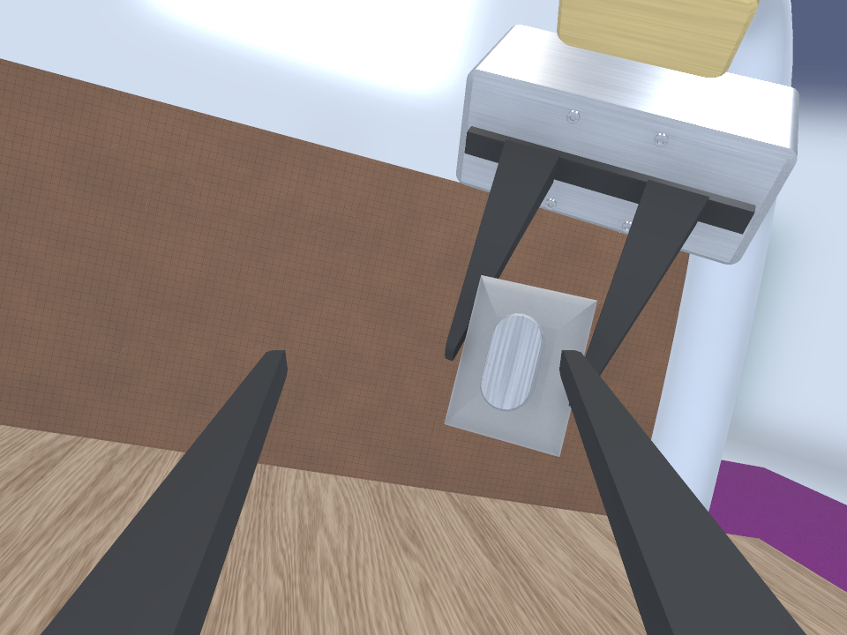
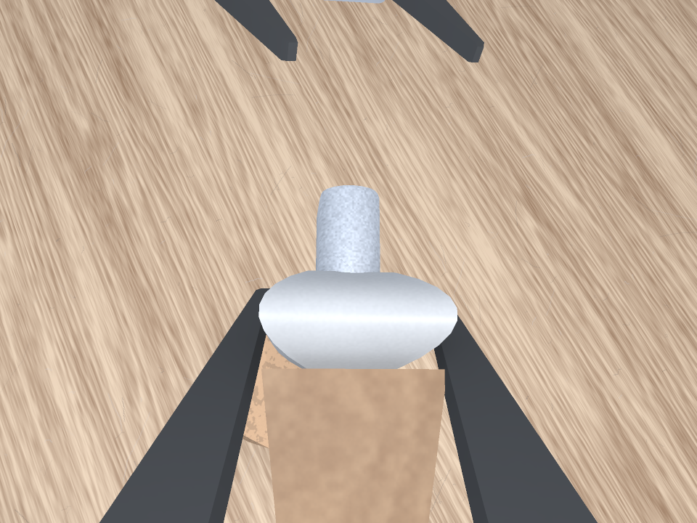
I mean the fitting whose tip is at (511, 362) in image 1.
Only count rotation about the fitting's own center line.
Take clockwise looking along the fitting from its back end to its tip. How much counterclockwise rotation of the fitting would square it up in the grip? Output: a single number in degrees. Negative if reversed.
6
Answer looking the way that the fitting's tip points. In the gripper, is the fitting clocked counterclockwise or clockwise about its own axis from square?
clockwise
